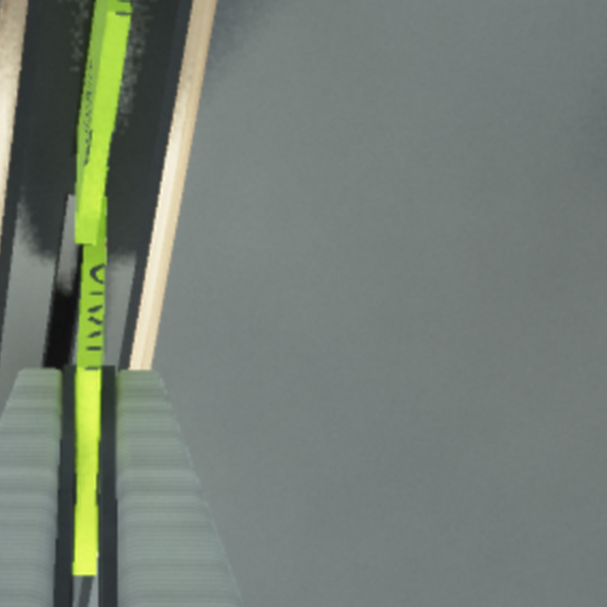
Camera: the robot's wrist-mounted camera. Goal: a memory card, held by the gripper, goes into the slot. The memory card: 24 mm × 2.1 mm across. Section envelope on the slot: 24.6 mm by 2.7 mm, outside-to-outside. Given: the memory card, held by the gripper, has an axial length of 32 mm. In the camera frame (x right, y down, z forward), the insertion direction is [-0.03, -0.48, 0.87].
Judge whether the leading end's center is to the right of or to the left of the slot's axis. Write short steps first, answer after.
Leading end at (95, 291), slot at (67, 292)
Gap along the axis ≈ 3.2 mm
Pushed straight in, it lands at (95, 276)
Its miss has a component of 27.7 px to the right
Scale that way ≈ 8.9 px/mm
Offset = 27.7 / 8.9 = 3.1 mm
=> Right
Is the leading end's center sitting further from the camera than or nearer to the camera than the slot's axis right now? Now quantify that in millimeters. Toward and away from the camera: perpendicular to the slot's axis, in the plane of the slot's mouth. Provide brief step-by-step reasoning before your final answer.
Leading end at (95, 291), slot at (67, 292)
Gap along the axis ≈ 3.2 mm
Pushed straight in, it lands at (95, 276)
Its miss has a component of 17.1 px nearer to the camera
Scale that way ≈ 7.55 px/mm
Offset = 17.1 / 7.55 = 2.3 mm
=> Nearer, 2.3 mm
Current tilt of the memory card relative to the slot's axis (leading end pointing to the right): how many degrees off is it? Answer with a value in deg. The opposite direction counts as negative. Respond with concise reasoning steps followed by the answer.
Leading end at (95, 291)
30 mm back along its center line: (87, 463)
If it were straight, that would be at (93, 464)
The difference has a component of 5.9 px to the left
At about 10.78 px/mm, that's 5.9 / 10.78 = 0.5 mm
Its tail end leans asin(0.5 / 30) = 1° that way, so its leading end points to the right
=> +1
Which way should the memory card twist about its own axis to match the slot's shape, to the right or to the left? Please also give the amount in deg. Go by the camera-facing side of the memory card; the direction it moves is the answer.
Right, 7°
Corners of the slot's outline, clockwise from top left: (68, 196), (93, 199), (65, 382), (42, 380)
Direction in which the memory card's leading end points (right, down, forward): [-0.01, -0.48, 0.88]
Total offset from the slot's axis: 3.9 mm
